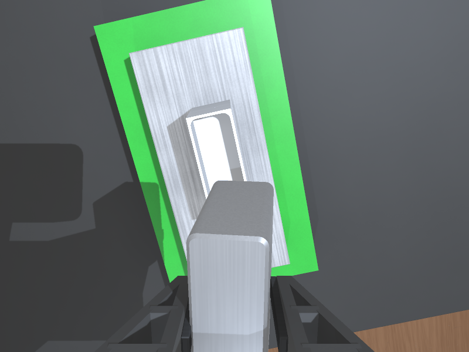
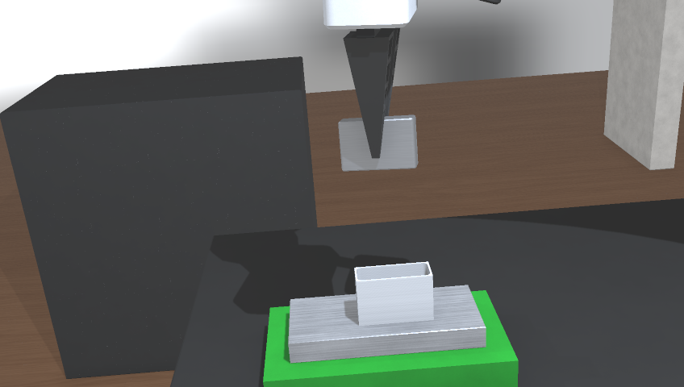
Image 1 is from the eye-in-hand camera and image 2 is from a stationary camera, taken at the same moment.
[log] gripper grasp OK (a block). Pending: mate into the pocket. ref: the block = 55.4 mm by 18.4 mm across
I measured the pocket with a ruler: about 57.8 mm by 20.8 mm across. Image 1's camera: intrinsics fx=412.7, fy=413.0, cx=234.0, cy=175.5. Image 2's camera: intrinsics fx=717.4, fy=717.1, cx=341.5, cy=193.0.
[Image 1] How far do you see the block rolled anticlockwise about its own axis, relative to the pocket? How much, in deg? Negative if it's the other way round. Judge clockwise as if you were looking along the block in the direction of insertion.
-12

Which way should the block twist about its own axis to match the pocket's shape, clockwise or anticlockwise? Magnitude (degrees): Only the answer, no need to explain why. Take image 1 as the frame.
12° anticlockwise

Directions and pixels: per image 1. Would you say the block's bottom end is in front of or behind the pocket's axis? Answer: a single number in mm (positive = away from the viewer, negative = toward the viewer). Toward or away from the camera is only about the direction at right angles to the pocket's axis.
5.2

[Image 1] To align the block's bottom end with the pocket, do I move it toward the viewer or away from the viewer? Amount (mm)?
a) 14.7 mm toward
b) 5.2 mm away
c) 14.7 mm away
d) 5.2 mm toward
d

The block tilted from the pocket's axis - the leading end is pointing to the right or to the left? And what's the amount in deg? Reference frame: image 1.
8° right

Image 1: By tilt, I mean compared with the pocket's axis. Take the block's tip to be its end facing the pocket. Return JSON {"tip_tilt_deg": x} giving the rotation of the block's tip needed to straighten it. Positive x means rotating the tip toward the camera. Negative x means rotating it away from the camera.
{"tip_tilt_deg": -2}

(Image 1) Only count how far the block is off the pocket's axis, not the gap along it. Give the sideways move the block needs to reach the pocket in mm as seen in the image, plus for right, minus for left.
-7.4 mm
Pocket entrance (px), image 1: (221, 169)
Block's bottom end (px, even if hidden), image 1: (242, 261)
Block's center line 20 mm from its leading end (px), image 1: (235, 299)
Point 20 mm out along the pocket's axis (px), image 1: (221, 180)
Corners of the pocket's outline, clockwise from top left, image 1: (189, 120), (228, 111), (251, 214), (214, 222)
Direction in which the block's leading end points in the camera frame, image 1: [0.12, -0.32, 0.94]
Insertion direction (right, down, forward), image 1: [-0.02, -0.29, 0.96]
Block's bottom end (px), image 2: (380, 167)
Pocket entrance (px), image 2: (392, 271)
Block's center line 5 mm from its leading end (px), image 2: (379, 160)
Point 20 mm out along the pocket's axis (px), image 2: (391, 249)
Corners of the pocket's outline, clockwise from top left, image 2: (356, 268), (426, 262), (430, 274), (357, 280)
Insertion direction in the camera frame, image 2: [0.07, 0.92, 0.37]
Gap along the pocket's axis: 91.4 mm
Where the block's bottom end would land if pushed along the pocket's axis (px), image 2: (385, 275)
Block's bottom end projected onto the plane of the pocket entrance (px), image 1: (235, 178)

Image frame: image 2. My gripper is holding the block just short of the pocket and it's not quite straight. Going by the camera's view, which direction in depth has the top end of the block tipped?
Away from the camera
